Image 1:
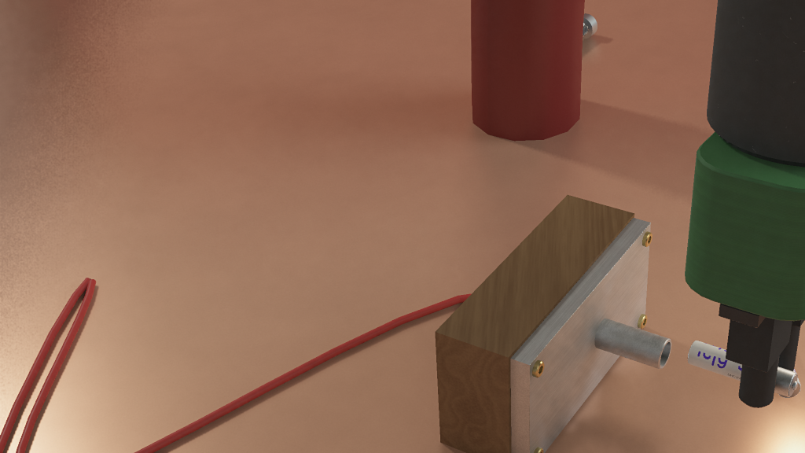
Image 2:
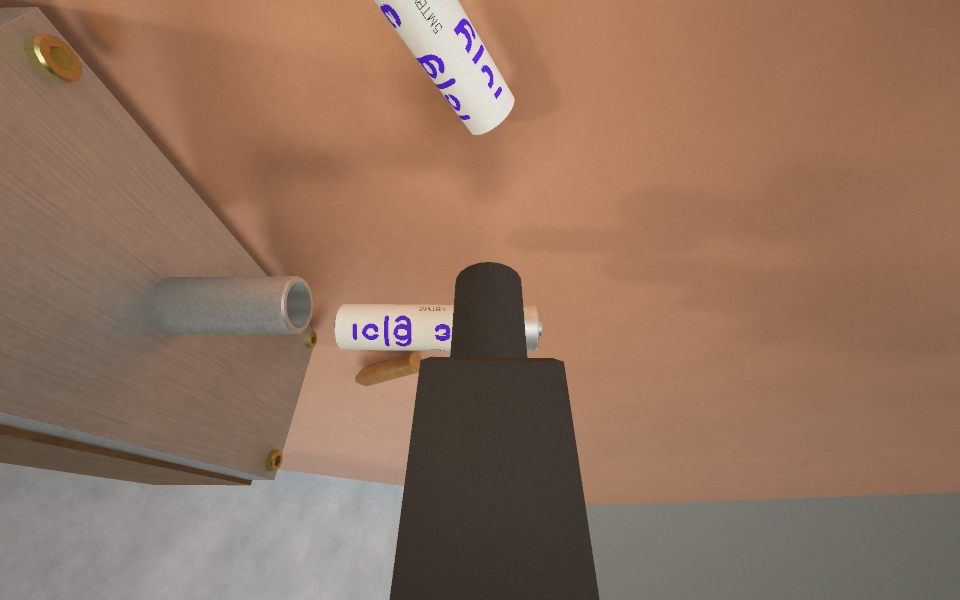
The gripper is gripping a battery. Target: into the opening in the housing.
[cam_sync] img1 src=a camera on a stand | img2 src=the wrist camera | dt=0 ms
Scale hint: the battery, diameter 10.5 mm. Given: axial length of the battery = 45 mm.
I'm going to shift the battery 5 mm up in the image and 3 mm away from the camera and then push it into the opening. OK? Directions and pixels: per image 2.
Yes. It's already straight, so go ahead.
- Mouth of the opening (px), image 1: (665, 354)
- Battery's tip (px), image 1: (692, 351)
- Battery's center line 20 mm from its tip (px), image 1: (737, 366)
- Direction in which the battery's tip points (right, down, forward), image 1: [-0.83, -0.26, 0.49]
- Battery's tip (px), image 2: (343, 326)
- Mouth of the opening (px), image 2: (299, 305)
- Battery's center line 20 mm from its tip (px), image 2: (430, 327)
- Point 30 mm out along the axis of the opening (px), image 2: (425, 304)
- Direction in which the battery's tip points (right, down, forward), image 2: [-1.00, -0.01, 0.01]
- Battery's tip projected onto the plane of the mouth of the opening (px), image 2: (292, 326)
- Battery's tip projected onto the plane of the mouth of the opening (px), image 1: (666, 343)
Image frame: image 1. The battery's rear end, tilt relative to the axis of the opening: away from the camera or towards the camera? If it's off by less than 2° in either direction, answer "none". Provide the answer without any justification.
none
